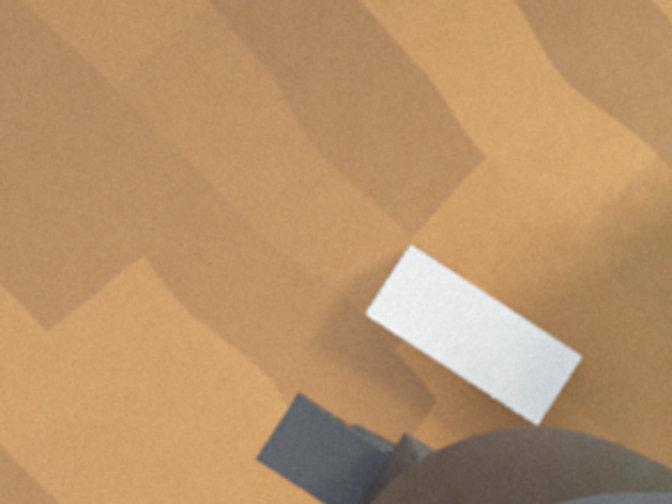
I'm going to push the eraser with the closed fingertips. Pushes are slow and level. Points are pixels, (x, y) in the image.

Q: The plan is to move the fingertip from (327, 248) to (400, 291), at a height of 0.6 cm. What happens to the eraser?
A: It slides along with almost no turn.

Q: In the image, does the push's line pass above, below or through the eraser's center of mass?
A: Through it

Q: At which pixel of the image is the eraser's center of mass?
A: (471, 334)
